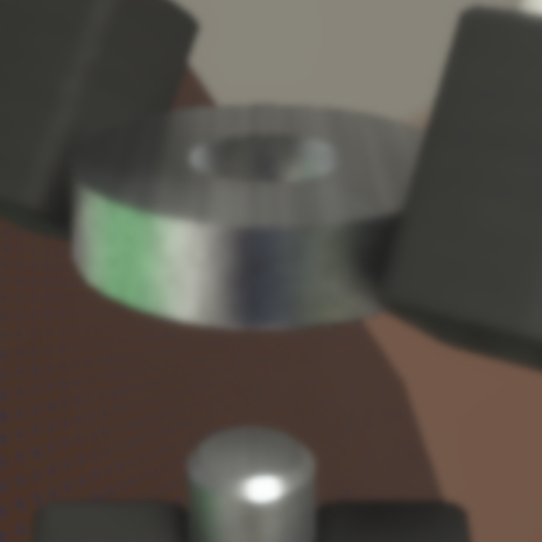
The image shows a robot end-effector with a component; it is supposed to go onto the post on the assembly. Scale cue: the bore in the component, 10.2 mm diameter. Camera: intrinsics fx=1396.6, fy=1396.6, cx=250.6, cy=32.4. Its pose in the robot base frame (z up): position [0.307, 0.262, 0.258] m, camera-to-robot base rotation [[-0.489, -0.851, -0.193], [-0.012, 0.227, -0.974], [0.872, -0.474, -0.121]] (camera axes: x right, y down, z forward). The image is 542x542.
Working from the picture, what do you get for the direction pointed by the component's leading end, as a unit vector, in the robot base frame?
[-0.87, 0.00, -0.49]
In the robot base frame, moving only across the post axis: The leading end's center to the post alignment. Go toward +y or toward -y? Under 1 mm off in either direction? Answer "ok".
+y
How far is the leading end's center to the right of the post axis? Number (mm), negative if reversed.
1.0
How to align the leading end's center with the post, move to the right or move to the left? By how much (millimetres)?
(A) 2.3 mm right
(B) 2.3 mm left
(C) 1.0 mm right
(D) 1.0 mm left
D
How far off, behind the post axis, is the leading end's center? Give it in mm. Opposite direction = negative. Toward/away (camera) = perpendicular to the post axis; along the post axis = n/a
6.0
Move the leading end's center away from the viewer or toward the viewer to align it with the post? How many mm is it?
Toward, 6.0 mm
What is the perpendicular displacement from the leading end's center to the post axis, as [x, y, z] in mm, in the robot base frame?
[0.4, 6.1, -0.8]
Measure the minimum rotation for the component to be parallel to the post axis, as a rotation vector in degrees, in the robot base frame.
[0, 0, 0]
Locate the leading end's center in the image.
[265, 248]
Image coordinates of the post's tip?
[251, 453]
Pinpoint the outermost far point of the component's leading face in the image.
[264, 185]
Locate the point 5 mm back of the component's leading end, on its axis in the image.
[265, 178]
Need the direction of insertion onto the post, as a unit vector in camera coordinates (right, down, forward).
[0.00, 0.97, 0.23]
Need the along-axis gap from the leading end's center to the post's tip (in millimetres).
11.8 mm
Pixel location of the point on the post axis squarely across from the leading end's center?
[251, 284]
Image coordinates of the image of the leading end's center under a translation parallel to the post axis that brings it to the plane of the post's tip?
[265, 407]
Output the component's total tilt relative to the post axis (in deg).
0°
